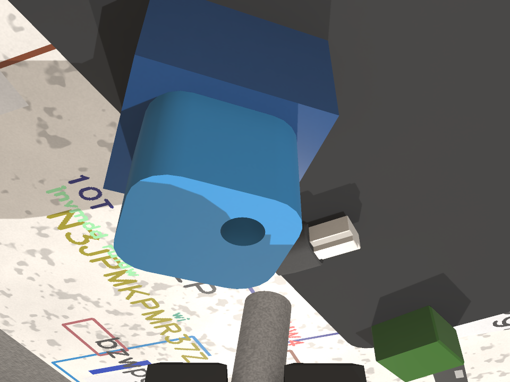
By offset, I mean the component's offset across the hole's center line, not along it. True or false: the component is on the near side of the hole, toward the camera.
False
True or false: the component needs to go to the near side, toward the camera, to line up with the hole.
True
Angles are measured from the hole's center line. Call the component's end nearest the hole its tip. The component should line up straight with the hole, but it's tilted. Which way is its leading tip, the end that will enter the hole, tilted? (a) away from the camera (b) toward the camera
a
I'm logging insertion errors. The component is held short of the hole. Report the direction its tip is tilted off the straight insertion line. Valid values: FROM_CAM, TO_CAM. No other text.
FROM_CAM
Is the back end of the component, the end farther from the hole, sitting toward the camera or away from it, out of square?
Toward the camera
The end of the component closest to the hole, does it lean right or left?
It leans right.
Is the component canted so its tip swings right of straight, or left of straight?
Right
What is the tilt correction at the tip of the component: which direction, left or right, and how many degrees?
Left, 7°
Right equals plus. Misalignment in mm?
5.2 mm
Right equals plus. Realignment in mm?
-5.2 mm
